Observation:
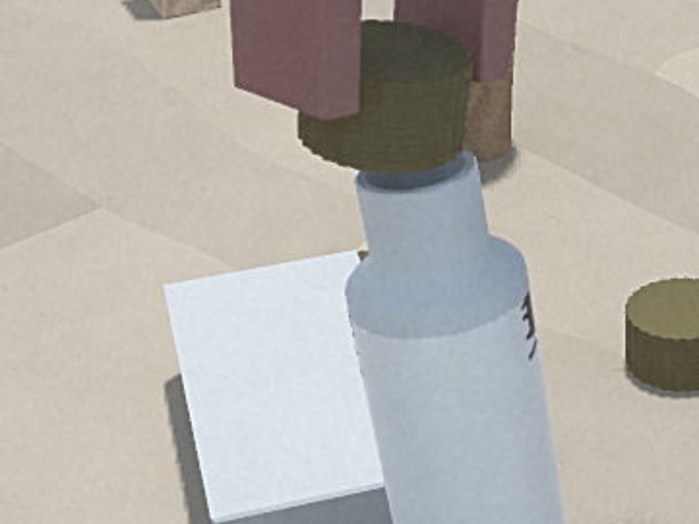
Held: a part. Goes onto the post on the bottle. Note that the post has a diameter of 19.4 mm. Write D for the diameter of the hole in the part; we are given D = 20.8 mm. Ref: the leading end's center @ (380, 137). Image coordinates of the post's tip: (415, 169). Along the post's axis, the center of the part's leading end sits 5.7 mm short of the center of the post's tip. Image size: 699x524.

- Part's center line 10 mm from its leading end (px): (385, 76)
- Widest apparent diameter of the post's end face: 124 px
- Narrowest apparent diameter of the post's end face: 46 px
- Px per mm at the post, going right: 6.4
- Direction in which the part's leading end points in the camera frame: [-0.12, 0.85, 0.52]
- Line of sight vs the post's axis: 68°
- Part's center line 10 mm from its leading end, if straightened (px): (369, 75)
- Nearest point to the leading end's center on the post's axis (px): (409, 135)
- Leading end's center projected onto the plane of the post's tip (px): (387, 170)

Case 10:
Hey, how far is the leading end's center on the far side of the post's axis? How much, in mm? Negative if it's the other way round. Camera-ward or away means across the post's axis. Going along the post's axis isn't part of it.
1.4

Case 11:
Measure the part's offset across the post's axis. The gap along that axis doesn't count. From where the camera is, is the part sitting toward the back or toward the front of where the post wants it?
back

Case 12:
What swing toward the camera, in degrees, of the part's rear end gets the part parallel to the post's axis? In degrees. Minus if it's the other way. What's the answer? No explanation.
-5

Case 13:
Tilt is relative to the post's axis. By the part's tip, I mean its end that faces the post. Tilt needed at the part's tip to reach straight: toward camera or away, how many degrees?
Toward, 5°

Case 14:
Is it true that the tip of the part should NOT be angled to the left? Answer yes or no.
yes

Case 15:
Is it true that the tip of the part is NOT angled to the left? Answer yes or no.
no
